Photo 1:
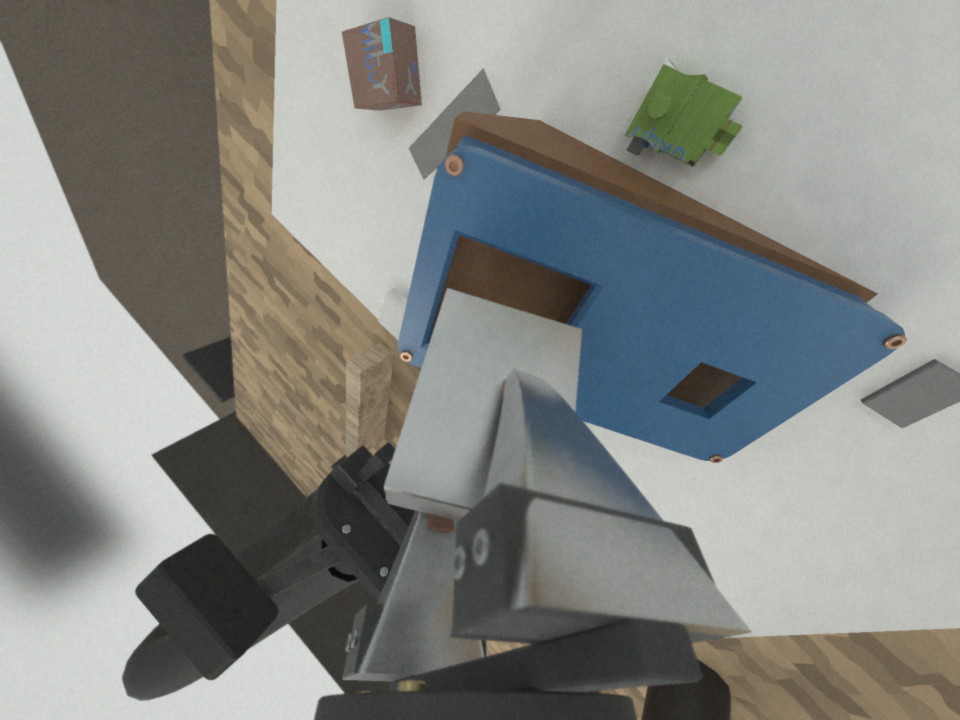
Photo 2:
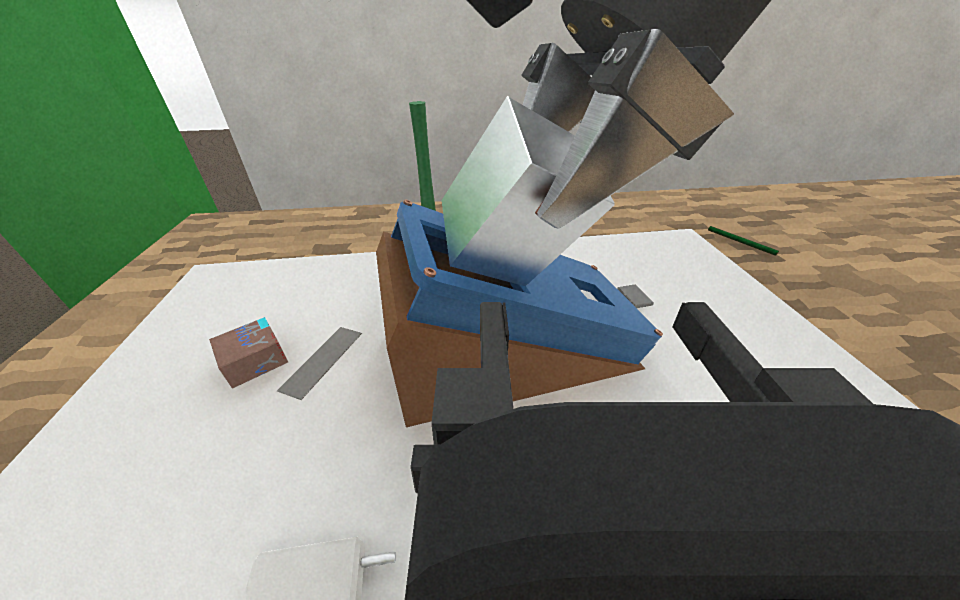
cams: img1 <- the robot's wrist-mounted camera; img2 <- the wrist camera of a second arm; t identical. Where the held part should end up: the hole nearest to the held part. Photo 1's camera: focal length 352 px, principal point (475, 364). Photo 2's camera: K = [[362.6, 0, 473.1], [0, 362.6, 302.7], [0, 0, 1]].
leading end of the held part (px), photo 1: (497, 342)
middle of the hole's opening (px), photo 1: (502, 320)
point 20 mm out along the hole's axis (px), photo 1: (497, 350)
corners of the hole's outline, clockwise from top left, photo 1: (458, 236), (596, 288), (535, 383), (425, 346)
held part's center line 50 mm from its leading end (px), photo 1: (471, 464)
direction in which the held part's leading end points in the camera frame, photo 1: [0.21, -0.86, 0.46]
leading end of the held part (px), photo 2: (482, 243)
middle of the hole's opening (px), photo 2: (473, 255)
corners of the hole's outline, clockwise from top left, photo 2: (423, 221), (497, 245), (527, 291), (439, 267)
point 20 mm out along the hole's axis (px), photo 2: (487, 225)
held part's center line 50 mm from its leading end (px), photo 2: (537, 177)
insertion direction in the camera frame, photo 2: [-0.43, 0.78, 0.46]
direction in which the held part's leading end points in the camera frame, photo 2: [-0.51, 0.52, 0.68]
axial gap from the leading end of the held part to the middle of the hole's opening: 0.0102 m
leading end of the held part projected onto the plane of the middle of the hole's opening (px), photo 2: (475, 258)
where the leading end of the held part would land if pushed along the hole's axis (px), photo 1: (499, 327)
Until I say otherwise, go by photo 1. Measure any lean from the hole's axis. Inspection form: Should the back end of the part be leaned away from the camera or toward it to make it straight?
The back end should be leaned 20° toward the camera.
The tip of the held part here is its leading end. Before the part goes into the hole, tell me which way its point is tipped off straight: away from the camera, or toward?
Toward
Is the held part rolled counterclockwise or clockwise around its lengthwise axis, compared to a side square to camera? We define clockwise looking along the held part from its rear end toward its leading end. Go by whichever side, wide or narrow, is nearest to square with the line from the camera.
clockwise
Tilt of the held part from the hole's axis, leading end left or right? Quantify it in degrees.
right, 3°
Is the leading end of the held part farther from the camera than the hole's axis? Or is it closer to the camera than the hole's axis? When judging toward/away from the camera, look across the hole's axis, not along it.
farther
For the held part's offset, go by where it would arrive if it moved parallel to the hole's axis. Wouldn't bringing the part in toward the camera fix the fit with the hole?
Yes
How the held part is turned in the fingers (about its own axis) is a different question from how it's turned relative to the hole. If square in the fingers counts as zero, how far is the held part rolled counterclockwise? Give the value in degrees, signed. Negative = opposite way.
11
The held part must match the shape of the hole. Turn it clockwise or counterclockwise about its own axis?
clockwise
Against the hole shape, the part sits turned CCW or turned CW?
CCW
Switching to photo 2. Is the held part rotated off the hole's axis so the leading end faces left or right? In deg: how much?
left, 10°
